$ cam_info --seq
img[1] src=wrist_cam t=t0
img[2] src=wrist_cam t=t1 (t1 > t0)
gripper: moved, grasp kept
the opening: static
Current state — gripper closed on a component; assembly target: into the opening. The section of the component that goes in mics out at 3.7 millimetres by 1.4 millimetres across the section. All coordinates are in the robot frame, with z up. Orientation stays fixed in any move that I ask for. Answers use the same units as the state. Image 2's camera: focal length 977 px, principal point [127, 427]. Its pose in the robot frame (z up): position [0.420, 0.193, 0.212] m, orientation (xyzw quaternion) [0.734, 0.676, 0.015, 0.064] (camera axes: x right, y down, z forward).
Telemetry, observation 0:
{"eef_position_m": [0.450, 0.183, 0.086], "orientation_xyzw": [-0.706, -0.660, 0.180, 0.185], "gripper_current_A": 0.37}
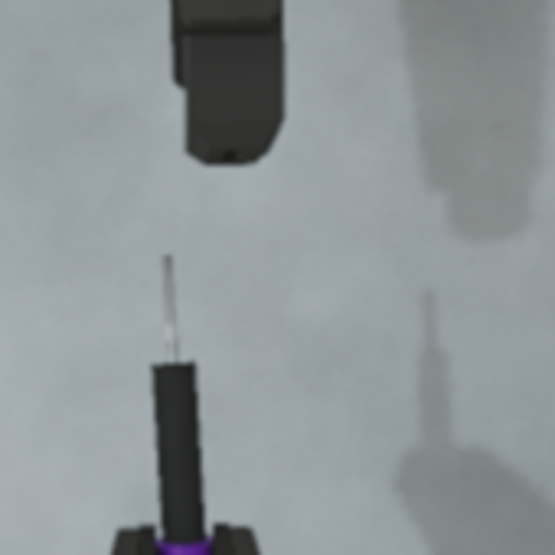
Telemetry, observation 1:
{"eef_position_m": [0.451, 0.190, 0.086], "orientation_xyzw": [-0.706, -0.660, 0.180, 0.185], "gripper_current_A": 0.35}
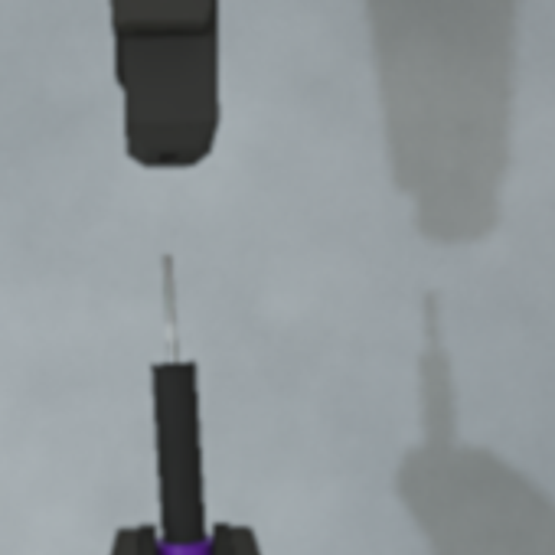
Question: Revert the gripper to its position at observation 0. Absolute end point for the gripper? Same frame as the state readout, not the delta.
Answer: [0.450, 0.183, 0.086]
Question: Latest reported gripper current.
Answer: 0.35 A
